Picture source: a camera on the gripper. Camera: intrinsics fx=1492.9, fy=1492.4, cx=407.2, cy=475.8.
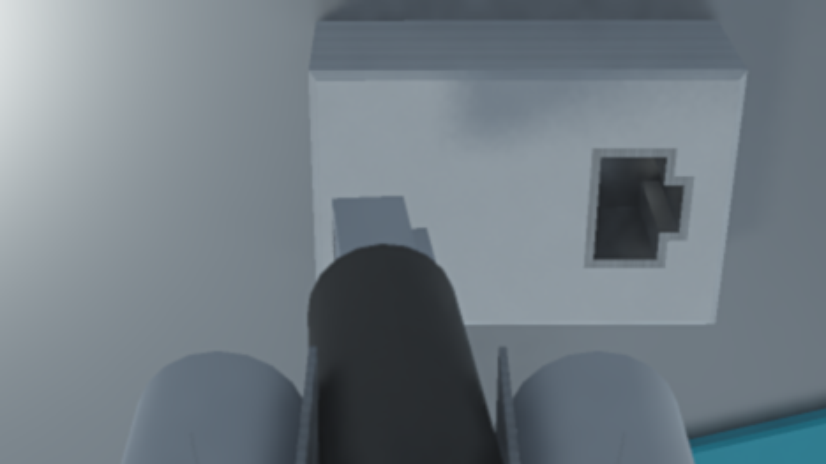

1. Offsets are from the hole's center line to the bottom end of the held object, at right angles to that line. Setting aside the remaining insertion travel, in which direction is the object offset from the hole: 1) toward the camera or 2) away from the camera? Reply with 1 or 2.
1
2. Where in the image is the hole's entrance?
[629, 209]
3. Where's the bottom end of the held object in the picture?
[368, 253]
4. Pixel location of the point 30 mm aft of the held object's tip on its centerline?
[398, 416]
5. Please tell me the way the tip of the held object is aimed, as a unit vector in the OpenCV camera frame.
[-0.10, -0.55, 0.83]
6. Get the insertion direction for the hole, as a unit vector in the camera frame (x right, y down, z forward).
[-0.01, -0.55, 0.83]
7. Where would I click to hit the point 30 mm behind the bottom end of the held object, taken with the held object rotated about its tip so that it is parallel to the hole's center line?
[362, 418]
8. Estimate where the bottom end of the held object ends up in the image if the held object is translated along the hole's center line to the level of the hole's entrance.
[371, 152]
